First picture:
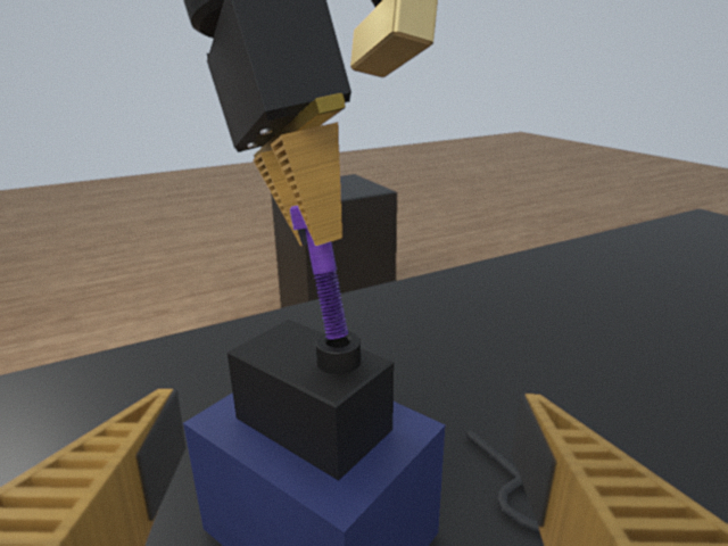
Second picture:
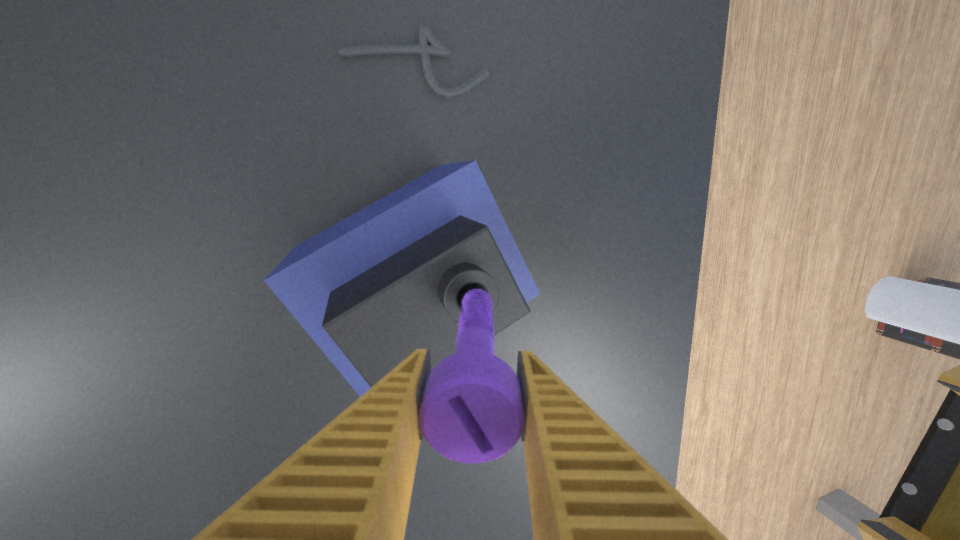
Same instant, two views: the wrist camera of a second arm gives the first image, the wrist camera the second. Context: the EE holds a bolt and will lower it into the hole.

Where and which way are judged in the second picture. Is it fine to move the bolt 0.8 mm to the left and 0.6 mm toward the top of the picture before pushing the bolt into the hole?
Not yet. Tilt the bolt's rear end 19° to the right and 2° toward the top of the picture, pivoting on its tip. Then make that move, and push it straight in.
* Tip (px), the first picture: [337, 335]
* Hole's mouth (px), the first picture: [338, 340]
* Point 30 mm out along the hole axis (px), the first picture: [336, 288]
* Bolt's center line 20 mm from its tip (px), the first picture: [330, 297]
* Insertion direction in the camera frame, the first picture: [0.02, 0.91, 0.40]
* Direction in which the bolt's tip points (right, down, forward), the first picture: [0.18, 0.98, 0.13]
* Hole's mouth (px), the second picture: [472, 297]
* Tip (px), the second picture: [477, 302]
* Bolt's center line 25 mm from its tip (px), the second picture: [475, 331]
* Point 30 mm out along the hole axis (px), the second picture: [499, 326]
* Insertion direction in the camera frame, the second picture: [-0.31, -0.24, 0.92]
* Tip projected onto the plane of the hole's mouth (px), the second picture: [474, 299]
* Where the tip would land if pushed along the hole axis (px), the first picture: [337, 341]
